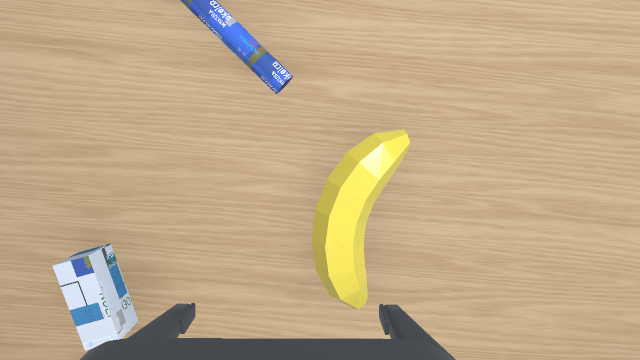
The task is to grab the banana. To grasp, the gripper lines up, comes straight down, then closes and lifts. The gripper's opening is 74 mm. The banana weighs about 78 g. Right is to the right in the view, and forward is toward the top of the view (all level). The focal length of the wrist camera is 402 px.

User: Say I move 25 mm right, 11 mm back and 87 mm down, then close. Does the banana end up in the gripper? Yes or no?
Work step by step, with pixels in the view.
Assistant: Open fingertips: (278, 264) and (396, 264)
Their height above the table: 36 mm
Way in: clear.
Between the pads: nothing. They close 6 mm short of it.
Answer: No
